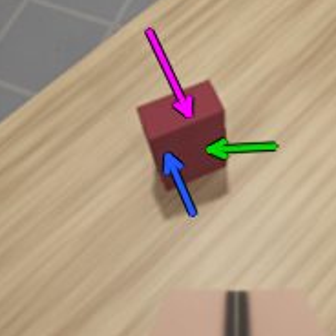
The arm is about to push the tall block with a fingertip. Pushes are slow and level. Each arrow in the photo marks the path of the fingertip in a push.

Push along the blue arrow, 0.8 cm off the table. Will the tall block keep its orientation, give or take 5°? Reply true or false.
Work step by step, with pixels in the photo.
The push goes from [193, 213] to [167, 155].
In the photo, it goes mostly up.
The center of mass is at [186, 139]. Projected to the push's height, it's at [189, 159].
The push's line passes left of the center of mass.
Pushing up, left of the center of mass, turns it clockwise.
Answer: false
